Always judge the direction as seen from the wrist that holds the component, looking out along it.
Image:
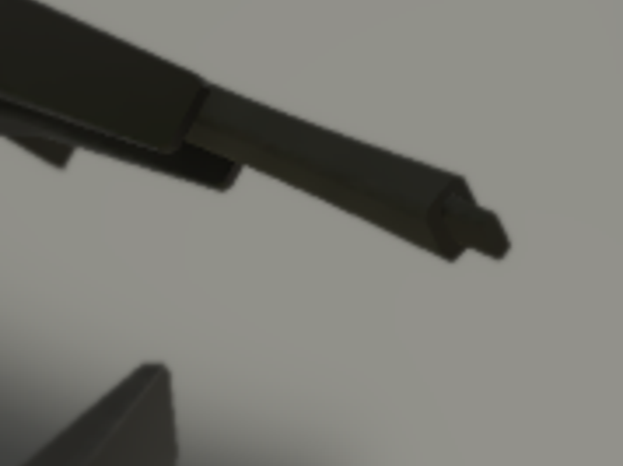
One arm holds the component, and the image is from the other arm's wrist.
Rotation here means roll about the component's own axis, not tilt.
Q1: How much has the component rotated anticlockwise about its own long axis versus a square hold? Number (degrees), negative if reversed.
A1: +17
